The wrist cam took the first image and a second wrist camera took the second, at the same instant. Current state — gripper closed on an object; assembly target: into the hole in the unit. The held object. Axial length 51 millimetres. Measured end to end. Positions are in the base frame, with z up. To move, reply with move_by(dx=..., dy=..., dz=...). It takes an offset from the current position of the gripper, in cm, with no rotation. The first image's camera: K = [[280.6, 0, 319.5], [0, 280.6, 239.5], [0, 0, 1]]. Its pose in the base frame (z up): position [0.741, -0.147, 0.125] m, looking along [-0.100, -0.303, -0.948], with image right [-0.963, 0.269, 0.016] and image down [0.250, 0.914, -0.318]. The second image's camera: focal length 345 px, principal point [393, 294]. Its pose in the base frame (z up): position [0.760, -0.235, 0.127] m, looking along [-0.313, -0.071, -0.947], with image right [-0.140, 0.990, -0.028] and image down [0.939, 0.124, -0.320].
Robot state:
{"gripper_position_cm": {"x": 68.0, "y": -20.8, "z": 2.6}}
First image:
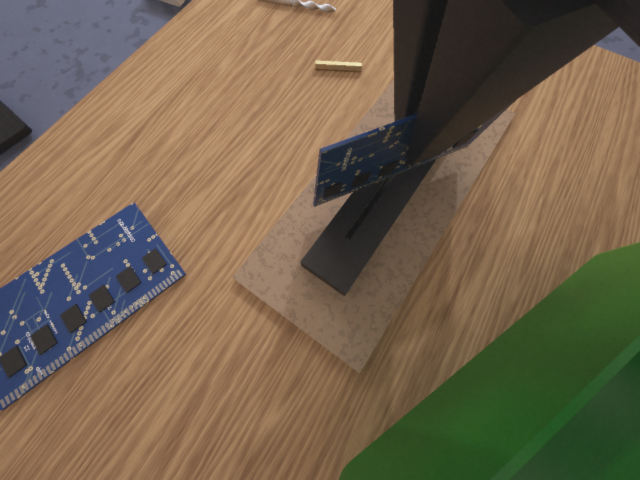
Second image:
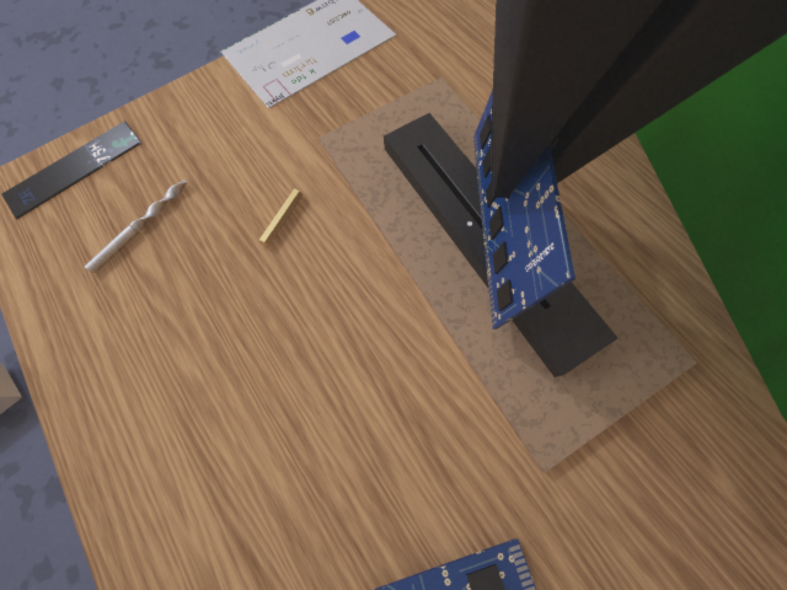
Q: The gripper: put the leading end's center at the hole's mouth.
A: move_by(dx=-0.2, dy=-0.2, dz=-0.1)
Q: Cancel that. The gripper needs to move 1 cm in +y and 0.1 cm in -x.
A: move_by(dx=-0.1, dy=1.0, dz=0.0)
